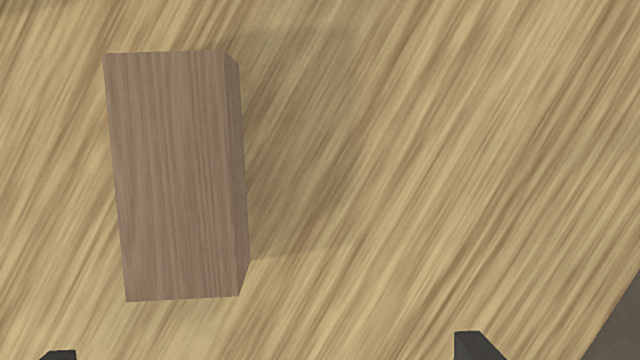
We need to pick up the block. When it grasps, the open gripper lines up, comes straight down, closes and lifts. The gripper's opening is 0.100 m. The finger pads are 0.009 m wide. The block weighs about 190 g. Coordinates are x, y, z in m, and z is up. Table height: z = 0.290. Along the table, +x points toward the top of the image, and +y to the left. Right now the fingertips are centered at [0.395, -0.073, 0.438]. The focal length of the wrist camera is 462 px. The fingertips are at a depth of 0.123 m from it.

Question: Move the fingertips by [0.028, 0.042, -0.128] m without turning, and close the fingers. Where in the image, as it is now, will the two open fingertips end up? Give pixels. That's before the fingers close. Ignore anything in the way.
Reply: [108, 188] and [299, 181]

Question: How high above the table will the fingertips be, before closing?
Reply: 0.020 m

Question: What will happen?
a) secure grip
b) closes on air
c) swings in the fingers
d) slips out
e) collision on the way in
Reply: a
